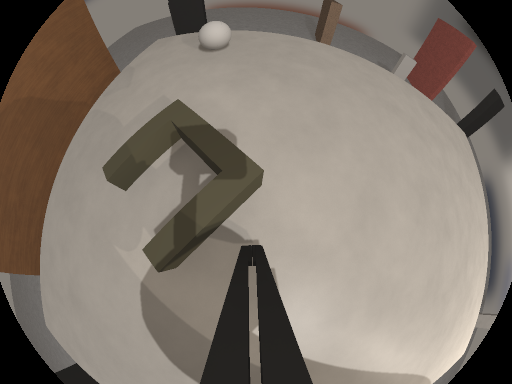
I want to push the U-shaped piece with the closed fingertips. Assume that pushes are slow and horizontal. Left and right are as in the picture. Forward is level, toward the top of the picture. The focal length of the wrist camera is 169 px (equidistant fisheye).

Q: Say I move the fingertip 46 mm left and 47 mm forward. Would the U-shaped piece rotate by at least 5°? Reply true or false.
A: false
